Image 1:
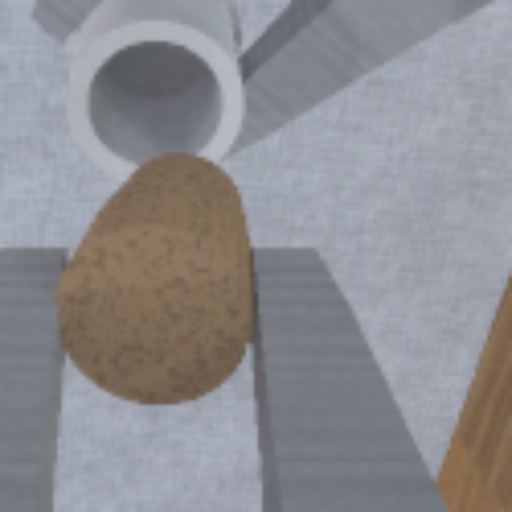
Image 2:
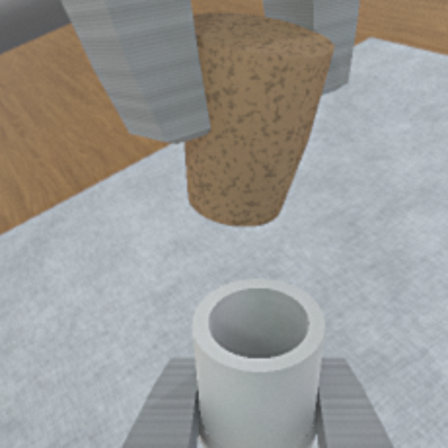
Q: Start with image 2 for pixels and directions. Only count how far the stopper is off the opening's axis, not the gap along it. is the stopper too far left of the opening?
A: yes
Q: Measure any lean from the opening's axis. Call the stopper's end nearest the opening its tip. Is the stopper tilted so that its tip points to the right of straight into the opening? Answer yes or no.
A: no
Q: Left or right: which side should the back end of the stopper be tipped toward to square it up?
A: Left
